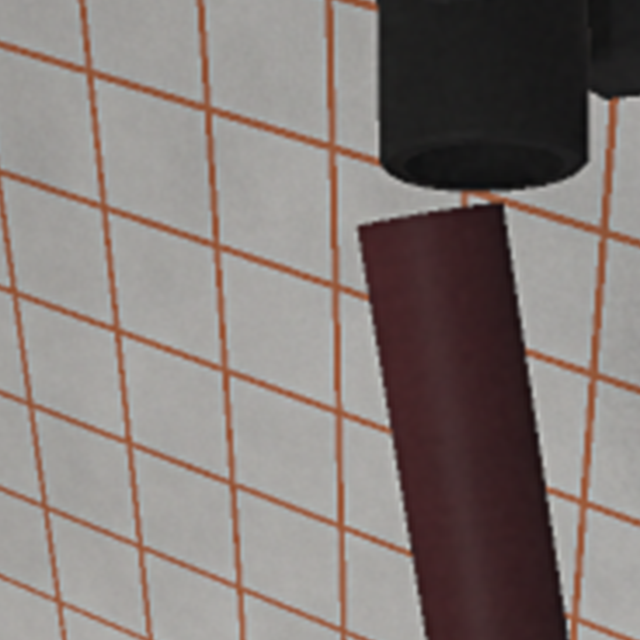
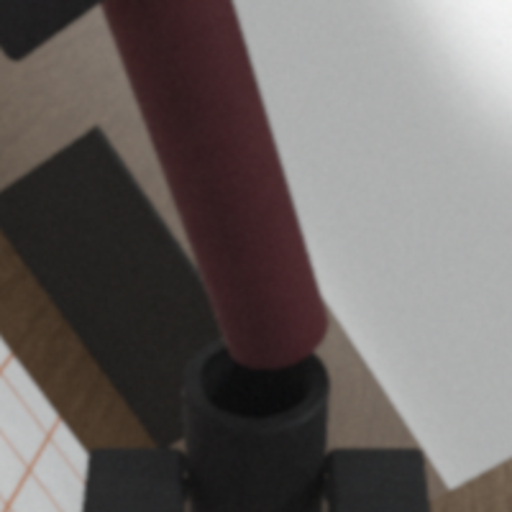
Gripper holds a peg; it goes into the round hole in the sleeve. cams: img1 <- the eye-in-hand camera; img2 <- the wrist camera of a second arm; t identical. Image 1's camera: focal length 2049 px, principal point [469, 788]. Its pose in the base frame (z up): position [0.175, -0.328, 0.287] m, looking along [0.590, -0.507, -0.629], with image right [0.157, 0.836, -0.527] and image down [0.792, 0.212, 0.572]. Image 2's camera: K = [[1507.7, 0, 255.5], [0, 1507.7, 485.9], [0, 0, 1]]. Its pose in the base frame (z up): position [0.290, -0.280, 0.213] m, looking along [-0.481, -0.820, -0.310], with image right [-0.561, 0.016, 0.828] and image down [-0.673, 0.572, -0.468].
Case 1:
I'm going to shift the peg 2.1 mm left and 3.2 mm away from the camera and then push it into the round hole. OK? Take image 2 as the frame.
No. That move goes the wrong way. Tilt the peg's rear end 15° right, pivoting on its tip. Move the peg 2.1 mm left and 3.2 mm towards the camera. Then slide it straight in.
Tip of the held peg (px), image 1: [429, 214]
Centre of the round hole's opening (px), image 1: [484, 166]
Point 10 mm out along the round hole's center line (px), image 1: [486, 309]
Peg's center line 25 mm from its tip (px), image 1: [485, 565]
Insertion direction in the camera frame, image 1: [-0.01, -1.00, -0.03]
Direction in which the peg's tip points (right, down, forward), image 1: [-0.16, -0.96, -0.24]
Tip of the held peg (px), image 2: [277, 331]
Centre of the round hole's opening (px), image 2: [256, 378]
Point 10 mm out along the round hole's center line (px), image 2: [256, 300]
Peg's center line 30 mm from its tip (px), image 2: [191, 75]
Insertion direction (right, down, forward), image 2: [0.00, 0.68, 0.73]
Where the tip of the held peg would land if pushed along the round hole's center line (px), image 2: [277, 356]
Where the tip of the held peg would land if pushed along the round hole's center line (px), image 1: [429, 166]
